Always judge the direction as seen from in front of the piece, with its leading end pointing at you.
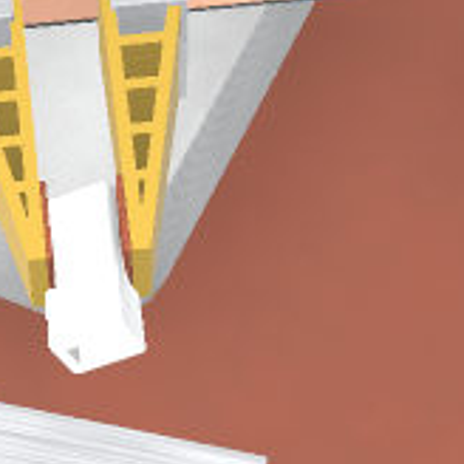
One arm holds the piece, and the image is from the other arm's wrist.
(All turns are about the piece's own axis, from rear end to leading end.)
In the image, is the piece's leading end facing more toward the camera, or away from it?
toward
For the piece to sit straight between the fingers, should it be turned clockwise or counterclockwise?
clockwise
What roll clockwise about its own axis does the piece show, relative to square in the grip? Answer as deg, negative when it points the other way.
-24
